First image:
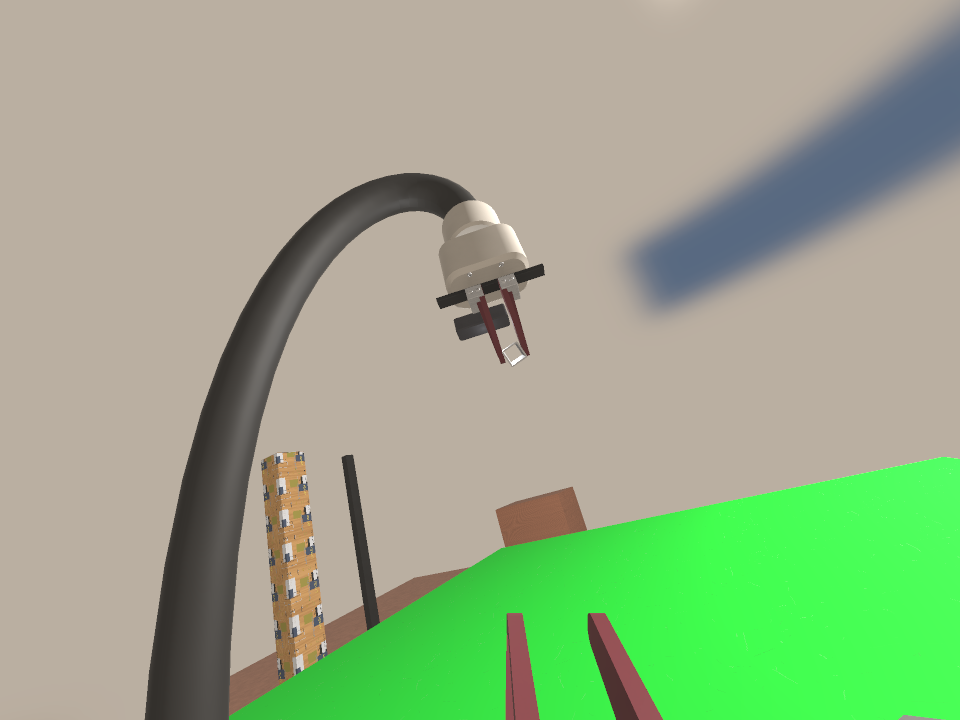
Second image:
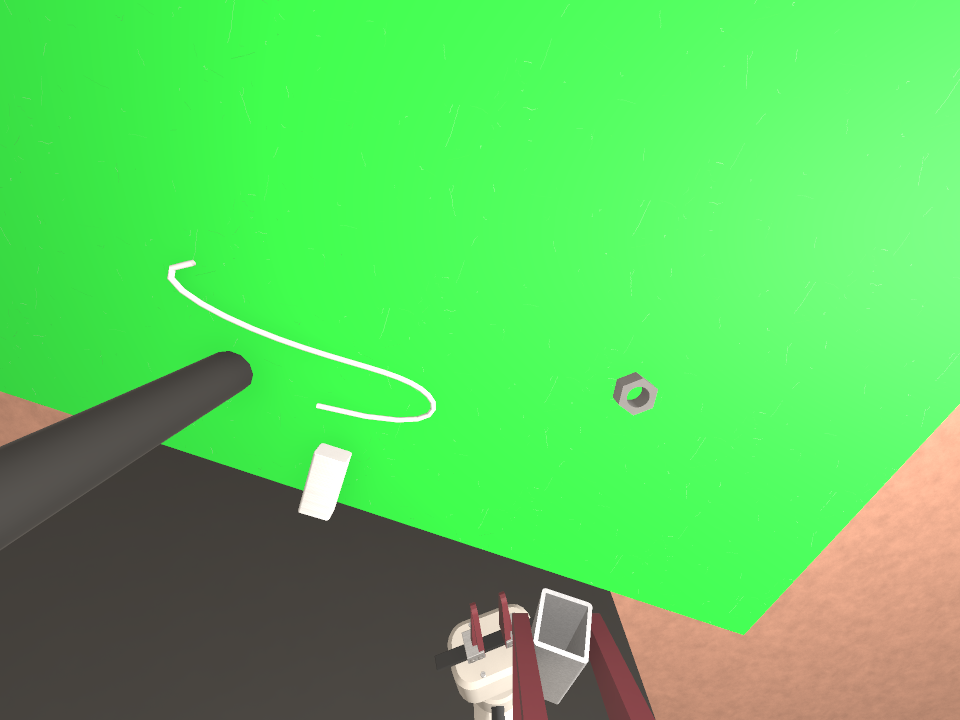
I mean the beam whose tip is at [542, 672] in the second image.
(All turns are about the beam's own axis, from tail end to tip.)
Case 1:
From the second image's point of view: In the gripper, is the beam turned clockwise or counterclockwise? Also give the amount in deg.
17° clockwise
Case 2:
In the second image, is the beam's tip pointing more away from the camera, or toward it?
away
